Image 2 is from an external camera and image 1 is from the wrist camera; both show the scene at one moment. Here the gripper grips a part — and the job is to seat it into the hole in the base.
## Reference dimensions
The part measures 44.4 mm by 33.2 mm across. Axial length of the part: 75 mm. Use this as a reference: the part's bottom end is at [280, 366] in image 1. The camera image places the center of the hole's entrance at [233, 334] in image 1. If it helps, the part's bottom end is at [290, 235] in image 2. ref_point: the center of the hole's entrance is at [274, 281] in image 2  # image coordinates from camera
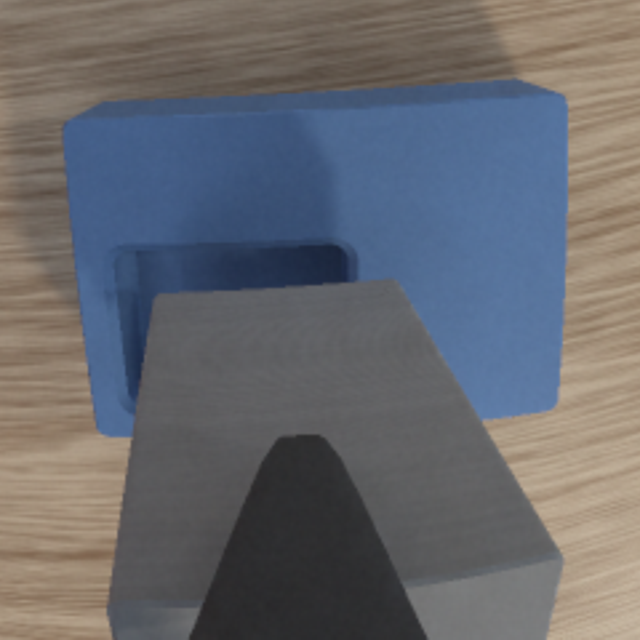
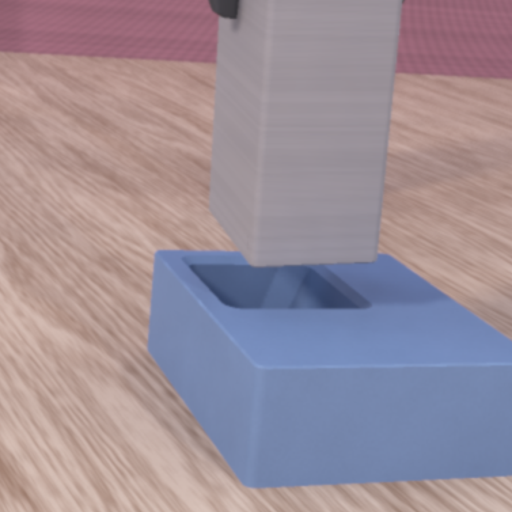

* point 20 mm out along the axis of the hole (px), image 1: [226, 378]
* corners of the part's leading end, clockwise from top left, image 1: [155, 294], [396, 279], [393, 424], [170, 440]
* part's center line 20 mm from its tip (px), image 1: [291, 424]
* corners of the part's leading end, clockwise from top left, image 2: [209, 210], [323, 207], [376, 262], [252, 267]
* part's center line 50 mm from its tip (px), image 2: [304, 45]
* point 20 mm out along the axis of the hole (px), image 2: [281, 208]
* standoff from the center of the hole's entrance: 15.0 mm
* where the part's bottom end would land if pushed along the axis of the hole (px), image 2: [284, 291]
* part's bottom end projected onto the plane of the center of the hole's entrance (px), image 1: [281, 333]

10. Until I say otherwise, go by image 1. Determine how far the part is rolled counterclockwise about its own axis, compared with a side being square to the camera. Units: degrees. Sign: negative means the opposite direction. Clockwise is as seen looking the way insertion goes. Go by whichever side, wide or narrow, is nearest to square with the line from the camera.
-7

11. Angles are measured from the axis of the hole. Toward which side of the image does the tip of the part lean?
Left

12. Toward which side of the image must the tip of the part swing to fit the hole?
Right

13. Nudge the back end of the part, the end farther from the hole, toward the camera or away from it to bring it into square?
Toward the camera

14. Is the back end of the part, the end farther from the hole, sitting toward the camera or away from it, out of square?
Away from it

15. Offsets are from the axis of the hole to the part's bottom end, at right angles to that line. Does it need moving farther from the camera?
Yes.
